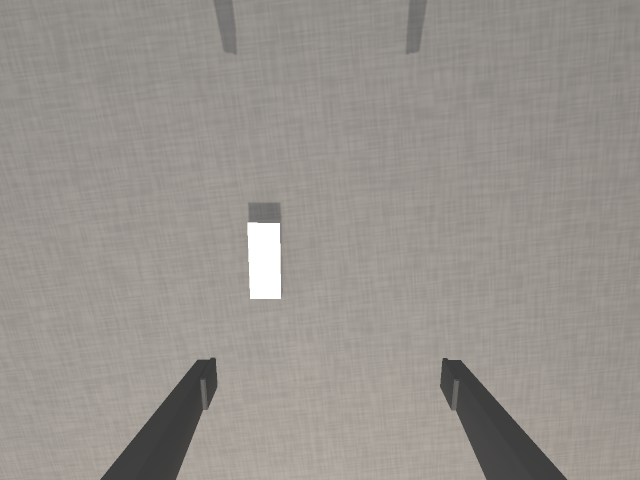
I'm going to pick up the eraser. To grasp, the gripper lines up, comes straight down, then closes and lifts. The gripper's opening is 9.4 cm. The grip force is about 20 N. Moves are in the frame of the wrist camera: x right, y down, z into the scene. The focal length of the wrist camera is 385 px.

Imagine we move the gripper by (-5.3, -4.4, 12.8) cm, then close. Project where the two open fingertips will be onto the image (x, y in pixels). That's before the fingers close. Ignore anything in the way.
(192, 255) and (317, 255)

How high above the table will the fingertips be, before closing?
0.6 cm

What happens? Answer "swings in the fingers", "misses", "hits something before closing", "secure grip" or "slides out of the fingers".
secure grip
